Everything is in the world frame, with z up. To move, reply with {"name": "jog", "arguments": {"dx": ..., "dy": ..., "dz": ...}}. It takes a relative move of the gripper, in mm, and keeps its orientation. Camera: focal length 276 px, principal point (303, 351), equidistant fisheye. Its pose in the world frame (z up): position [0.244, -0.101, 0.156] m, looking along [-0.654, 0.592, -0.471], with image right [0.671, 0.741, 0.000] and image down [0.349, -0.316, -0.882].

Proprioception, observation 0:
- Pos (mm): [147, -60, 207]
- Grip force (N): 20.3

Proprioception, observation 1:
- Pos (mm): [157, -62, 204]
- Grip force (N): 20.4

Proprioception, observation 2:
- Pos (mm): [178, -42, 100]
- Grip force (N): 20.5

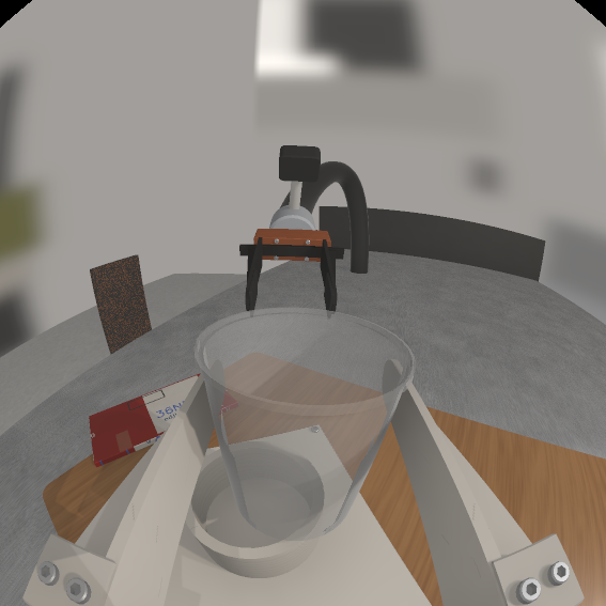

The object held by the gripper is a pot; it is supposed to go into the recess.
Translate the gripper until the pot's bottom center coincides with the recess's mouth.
{"name": "jog", "arguments": {"dx": -17, "dy": -14, "dz": -9}}
